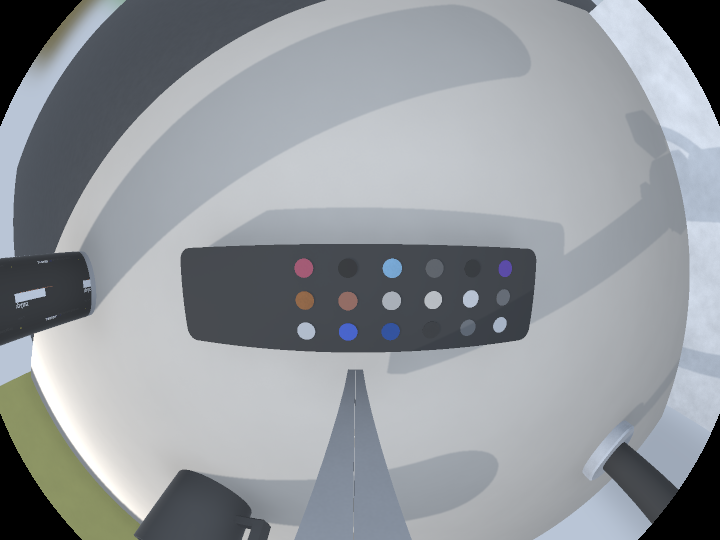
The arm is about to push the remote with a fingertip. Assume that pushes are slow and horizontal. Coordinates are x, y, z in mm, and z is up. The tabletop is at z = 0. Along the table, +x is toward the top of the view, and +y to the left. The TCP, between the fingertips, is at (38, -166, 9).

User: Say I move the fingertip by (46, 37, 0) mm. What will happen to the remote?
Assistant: It slides, and turns clockwise by about 25° (seen from above).
